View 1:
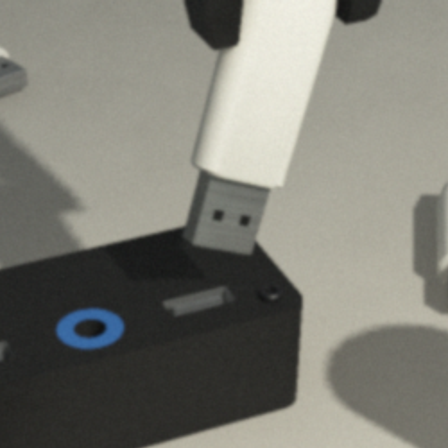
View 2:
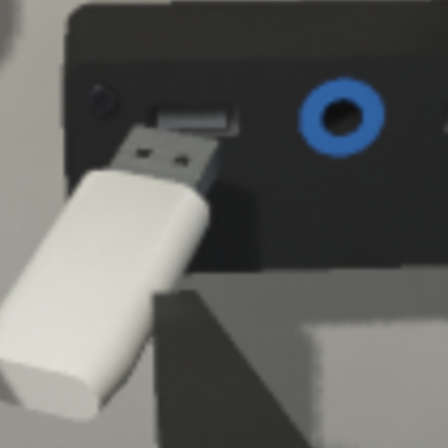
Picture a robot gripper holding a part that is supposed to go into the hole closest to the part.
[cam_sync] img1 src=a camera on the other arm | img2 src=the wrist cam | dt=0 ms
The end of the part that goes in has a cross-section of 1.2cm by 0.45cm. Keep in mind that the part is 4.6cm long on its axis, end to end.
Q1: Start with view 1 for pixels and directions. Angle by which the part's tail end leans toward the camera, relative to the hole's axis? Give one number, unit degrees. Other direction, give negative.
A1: -18

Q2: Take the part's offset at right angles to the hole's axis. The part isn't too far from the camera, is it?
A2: No, it isn't.

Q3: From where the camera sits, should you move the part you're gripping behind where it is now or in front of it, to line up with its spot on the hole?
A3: Behind

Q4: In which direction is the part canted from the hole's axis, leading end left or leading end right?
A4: Left

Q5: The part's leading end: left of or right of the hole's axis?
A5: Right
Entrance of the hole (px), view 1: (199, 301)
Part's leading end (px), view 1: (216, 247)
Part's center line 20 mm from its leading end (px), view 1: (250, 126)
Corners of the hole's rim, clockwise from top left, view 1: (161, 301), (225, 285), (236, 300), (172, 316)
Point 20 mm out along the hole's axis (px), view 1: (197, 197)
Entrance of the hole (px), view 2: (192, 121)
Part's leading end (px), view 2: (177, 145)
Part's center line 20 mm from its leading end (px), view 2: (122, 239)
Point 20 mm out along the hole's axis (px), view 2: (201, 190)
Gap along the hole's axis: 11.4 mm
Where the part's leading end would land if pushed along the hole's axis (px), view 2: (174, 108)
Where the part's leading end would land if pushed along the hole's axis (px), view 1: (216, 303)
